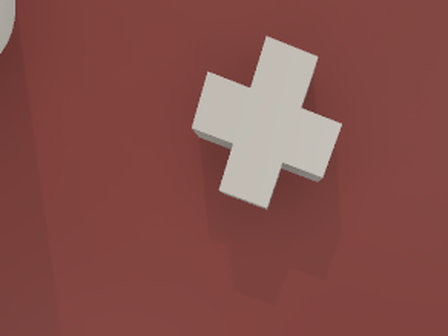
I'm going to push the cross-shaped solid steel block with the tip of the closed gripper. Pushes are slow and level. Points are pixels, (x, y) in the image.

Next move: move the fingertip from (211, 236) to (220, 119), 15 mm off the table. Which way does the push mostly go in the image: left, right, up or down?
up

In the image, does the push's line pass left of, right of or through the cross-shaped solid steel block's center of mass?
Left of it

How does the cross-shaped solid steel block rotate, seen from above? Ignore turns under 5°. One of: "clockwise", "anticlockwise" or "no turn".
clockwise
